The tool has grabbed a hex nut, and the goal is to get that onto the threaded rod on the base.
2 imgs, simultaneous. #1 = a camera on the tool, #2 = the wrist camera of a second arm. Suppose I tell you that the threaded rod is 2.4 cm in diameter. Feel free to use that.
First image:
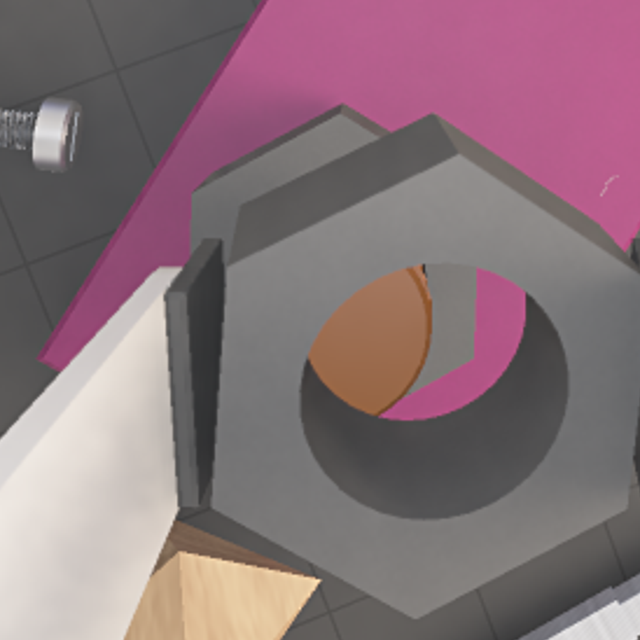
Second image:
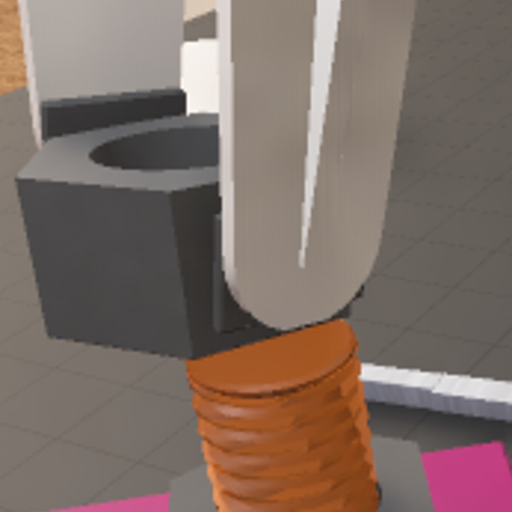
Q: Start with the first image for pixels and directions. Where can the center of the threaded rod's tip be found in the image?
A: (329, 330)
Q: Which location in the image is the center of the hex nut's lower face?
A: (414, 313)
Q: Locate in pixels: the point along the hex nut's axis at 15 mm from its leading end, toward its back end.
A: (430, 369)
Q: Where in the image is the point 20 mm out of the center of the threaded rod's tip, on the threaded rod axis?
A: (323, 389)
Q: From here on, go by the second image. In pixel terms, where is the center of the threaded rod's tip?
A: (270, 344)
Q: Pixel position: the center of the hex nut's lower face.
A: (207, 297)
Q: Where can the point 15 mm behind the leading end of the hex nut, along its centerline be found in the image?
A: (192, 188)
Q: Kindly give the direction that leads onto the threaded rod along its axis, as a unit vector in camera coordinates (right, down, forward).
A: [0.08, 0.83, 0.55]
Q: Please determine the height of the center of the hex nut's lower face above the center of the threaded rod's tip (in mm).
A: 5.1
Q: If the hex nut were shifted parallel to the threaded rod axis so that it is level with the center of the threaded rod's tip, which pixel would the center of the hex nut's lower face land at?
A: (214, 330)
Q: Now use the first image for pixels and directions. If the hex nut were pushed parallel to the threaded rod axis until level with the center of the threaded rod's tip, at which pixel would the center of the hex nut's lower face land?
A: (412, 301)
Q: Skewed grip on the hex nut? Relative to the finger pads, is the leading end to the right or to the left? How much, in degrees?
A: 9° left
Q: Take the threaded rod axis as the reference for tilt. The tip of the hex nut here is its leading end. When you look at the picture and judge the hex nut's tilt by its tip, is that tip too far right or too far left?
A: The tip is too far left.
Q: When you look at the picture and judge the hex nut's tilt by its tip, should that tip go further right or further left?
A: The tip should go further right.
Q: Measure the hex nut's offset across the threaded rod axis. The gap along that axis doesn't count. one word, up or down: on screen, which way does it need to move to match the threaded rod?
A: down
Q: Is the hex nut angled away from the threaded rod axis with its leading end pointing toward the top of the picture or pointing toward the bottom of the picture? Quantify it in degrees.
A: 6° up
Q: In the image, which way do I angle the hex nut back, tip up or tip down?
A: Tip down
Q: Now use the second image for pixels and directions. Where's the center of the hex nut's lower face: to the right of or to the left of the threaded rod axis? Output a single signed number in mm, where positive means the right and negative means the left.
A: -7.0
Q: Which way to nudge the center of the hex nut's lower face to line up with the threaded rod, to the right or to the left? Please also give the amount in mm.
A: 7.0 mm right
